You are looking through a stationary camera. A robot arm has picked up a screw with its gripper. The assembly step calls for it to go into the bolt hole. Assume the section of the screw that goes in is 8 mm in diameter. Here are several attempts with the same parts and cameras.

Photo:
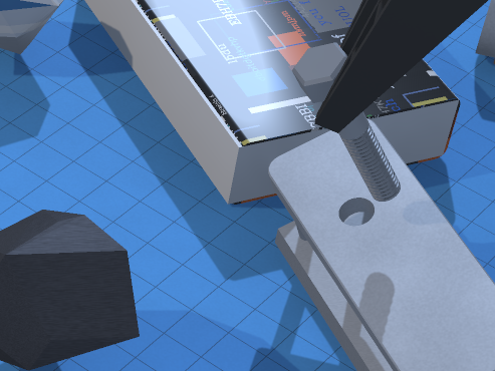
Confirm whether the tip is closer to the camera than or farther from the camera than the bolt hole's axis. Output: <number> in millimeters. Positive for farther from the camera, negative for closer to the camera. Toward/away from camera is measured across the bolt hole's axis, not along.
-3.7

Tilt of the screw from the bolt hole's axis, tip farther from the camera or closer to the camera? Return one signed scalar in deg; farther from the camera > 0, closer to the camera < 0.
-3.9
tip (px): [386, 190]

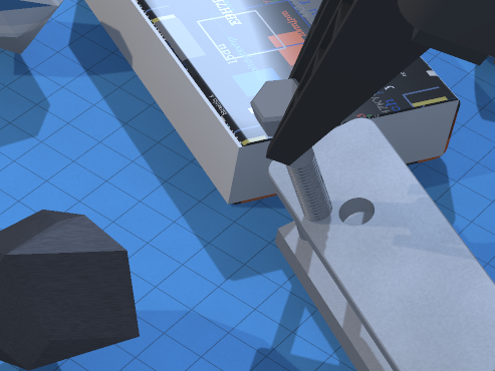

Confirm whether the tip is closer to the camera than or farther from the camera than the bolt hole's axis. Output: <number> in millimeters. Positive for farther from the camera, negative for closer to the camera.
3.3

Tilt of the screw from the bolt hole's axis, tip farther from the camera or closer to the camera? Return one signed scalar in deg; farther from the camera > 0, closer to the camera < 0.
4.2
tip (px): [317, 209]

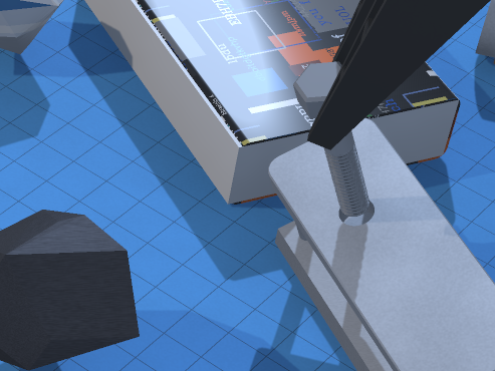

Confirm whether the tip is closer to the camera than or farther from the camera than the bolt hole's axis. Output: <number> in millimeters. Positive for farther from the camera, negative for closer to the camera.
0.0

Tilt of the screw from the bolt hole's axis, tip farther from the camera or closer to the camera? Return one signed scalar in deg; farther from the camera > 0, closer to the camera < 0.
0.0
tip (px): [355, 205]

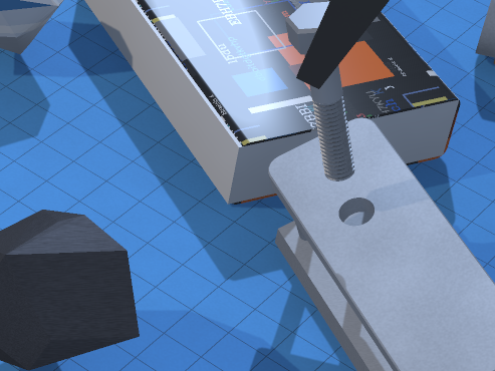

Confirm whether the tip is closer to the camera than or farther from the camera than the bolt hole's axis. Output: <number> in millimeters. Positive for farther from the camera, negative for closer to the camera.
3.9

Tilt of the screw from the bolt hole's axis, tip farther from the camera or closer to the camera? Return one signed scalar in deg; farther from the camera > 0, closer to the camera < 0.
-10.6
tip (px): [339, 172]

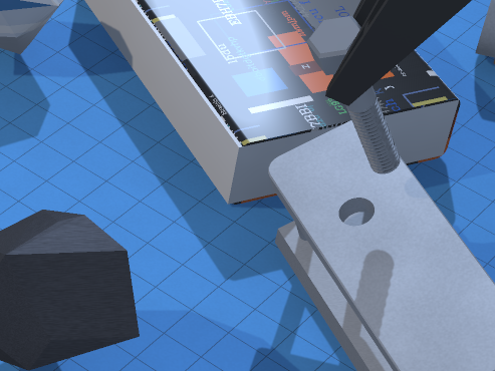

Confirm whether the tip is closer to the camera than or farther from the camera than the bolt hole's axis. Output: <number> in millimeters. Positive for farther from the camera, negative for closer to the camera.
4.9

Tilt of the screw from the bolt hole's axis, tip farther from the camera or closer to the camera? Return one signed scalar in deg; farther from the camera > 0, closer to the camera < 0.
-1.2
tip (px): [385, 162]

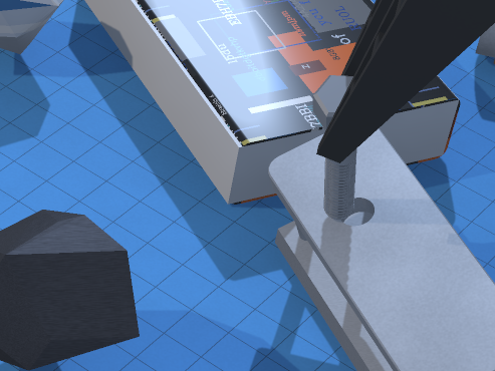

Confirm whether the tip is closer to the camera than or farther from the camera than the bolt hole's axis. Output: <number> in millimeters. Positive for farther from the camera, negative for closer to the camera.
1.8

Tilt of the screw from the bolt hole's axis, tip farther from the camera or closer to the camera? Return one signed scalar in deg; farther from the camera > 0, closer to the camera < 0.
7.3
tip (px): [338, 207]

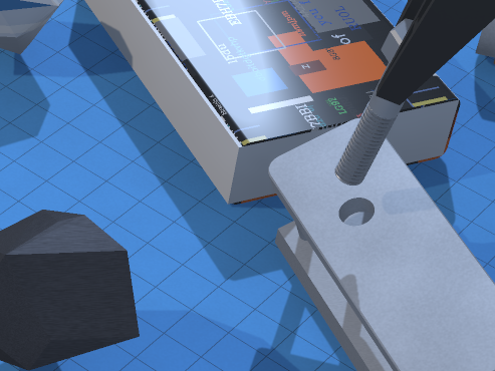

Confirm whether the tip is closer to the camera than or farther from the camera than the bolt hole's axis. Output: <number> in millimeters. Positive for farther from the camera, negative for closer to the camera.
2.2
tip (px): [348, 175]

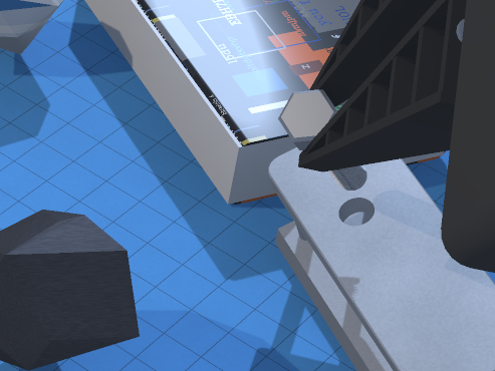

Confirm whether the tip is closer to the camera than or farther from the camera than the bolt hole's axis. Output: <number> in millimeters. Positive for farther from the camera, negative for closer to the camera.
2.8

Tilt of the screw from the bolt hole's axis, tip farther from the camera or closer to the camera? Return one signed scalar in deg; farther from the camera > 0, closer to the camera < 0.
20.5
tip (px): [352, 176]
